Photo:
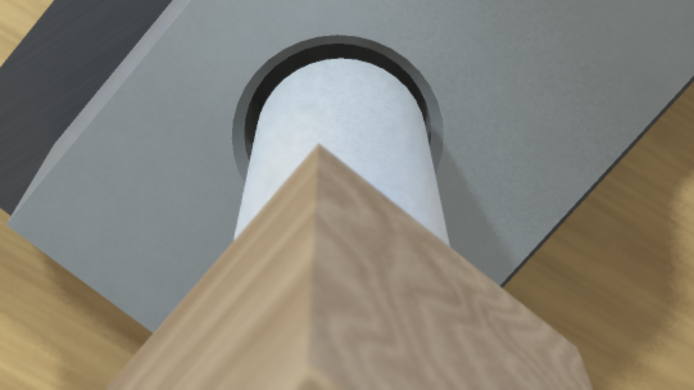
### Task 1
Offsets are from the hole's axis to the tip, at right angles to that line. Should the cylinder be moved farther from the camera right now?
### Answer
Yes
